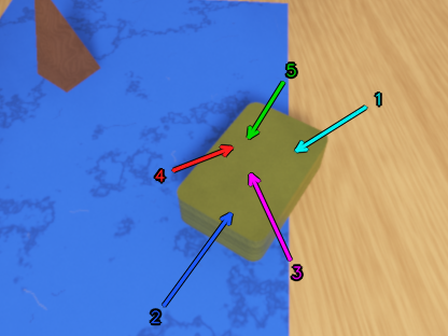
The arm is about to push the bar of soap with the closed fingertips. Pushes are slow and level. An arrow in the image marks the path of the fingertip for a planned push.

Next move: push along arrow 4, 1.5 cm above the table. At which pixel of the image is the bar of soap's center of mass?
[254, 176]

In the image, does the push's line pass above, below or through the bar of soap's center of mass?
Above it

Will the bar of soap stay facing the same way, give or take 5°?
No
